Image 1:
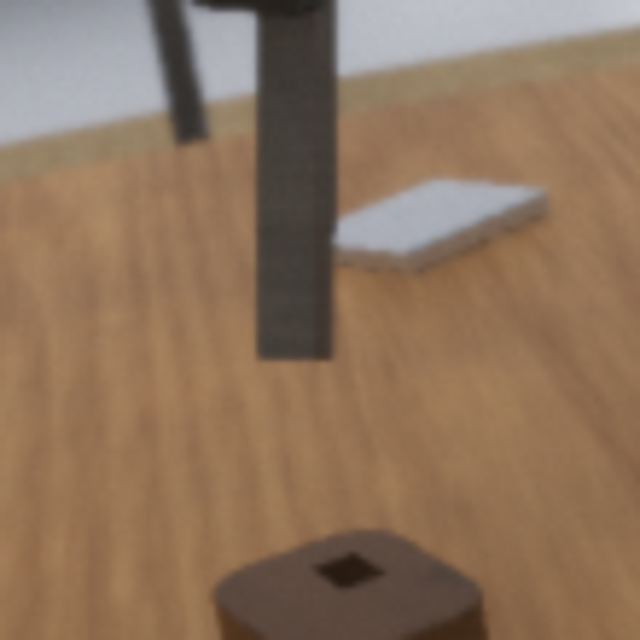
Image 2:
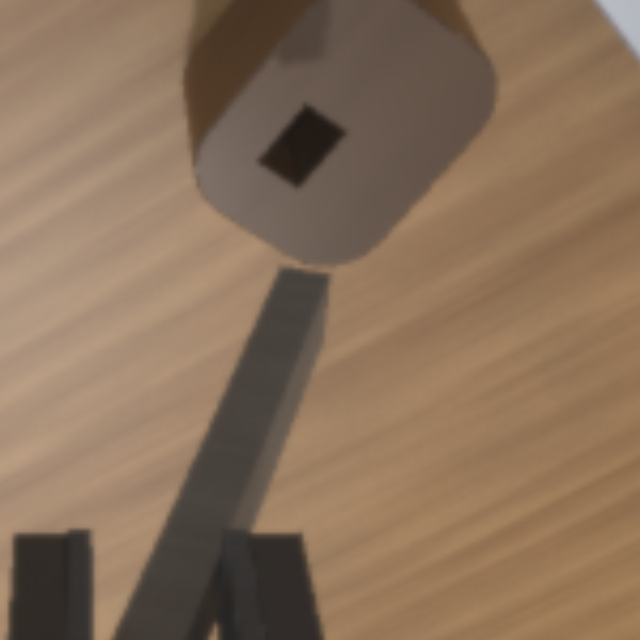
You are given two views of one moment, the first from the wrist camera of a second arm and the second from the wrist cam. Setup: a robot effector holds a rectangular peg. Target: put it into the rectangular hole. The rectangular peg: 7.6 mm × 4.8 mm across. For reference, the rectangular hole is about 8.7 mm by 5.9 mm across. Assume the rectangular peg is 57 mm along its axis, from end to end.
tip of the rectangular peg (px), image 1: (295, 359)
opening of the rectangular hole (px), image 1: (348, 571)
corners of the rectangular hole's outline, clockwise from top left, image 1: (310, 568), (354, 552), (388, 573), (342, 590)
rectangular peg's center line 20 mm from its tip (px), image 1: (296, 182)
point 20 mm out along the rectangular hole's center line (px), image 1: (317, 410)
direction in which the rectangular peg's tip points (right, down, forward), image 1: [-0.01, 0.98, 0.19]
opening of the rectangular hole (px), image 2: (302, 147)
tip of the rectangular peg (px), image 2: (303, 302)
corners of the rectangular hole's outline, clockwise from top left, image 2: (305, 103), (348, 131), (298, 189), (256, 162)
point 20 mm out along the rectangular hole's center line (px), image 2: (326, 244)
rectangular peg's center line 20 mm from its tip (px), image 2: (253, 423)
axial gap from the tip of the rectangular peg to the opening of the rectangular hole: 25 mm
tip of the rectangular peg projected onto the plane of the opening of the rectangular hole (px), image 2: (275, 174)
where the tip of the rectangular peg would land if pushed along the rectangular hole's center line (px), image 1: (334, 559)
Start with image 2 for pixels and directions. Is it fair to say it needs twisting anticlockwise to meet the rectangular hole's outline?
No
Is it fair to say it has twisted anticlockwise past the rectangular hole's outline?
Yes
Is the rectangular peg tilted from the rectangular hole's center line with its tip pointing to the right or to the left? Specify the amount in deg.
right, 18°
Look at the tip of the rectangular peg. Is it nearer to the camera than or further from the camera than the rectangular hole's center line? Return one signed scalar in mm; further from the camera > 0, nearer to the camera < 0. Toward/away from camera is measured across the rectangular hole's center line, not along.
3
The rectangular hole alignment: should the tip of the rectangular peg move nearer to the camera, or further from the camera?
nearer
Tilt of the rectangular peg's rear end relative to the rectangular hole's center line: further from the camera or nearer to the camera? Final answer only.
nearer
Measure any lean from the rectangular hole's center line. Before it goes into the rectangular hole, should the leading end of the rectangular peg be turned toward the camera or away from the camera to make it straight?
toward
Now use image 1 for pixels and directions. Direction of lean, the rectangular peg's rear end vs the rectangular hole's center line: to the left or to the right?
right
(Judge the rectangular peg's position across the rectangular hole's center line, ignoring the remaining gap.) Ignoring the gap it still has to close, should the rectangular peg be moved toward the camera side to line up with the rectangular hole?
Yes
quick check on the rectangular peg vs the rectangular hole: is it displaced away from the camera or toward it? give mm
away from the camera, 4 mm
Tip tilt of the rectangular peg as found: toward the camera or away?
As found, the tip is tilted 15° toward the camera.
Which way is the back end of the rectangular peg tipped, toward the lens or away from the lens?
Away from the lens
